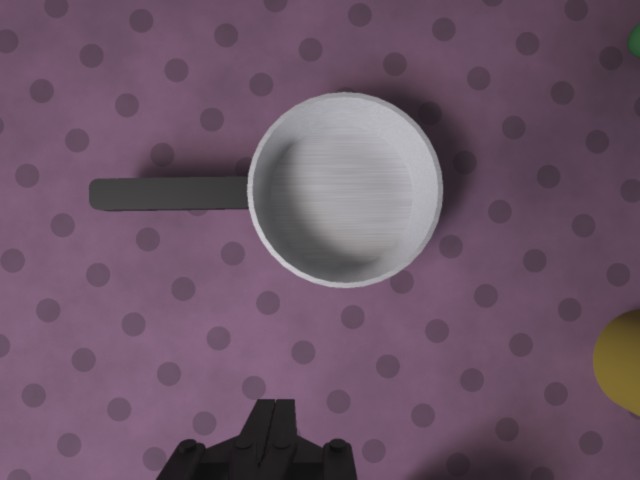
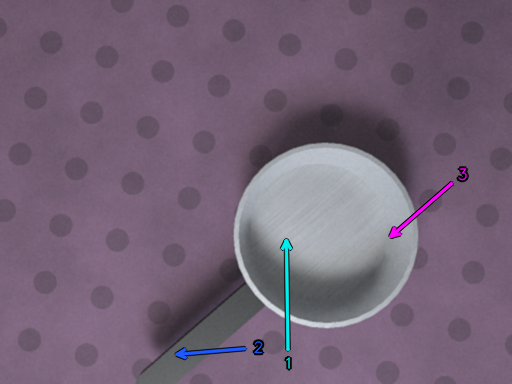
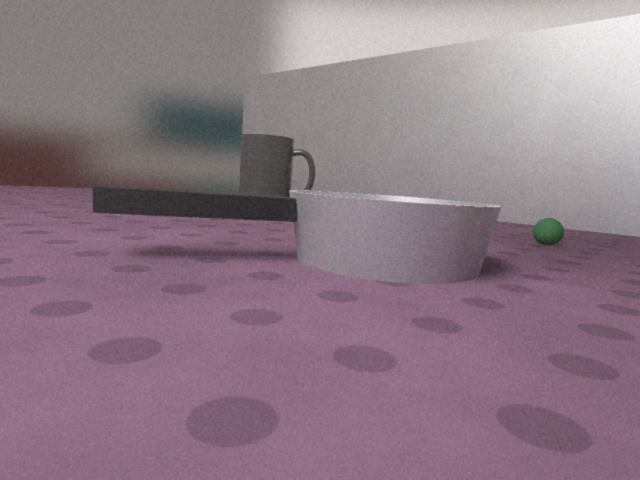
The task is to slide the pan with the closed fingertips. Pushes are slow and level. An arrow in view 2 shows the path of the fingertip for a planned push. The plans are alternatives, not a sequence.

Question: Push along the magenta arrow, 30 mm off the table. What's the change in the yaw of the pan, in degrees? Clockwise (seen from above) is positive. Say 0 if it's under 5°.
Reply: 11

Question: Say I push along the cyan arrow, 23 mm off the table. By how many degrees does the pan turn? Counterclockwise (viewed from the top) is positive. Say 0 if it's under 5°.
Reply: -19
